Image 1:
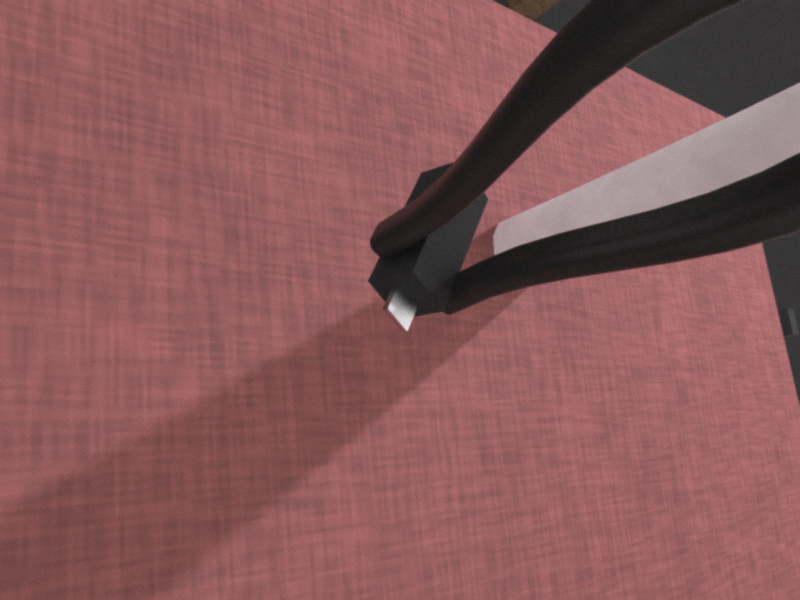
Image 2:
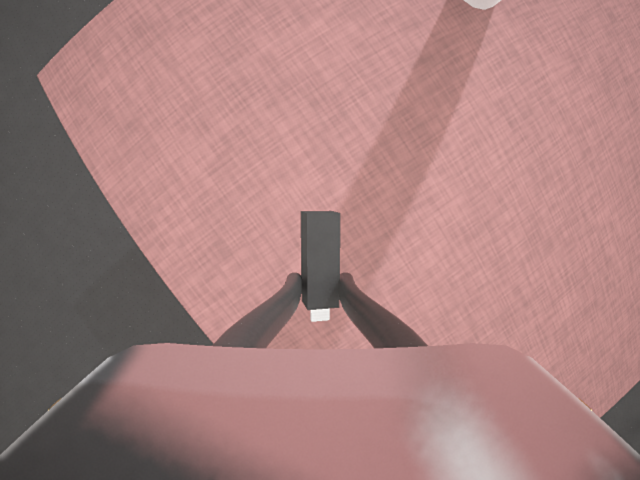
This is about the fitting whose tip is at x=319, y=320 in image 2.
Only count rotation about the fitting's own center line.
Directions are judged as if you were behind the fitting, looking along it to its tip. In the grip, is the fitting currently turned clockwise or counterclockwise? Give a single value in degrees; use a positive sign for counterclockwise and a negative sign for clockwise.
14
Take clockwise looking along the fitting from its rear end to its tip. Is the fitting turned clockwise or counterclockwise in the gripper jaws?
Counterclockwise
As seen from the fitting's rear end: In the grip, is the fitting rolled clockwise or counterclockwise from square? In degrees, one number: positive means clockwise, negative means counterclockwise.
-14
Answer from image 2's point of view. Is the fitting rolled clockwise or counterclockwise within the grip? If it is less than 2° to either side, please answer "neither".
Counterclockwise
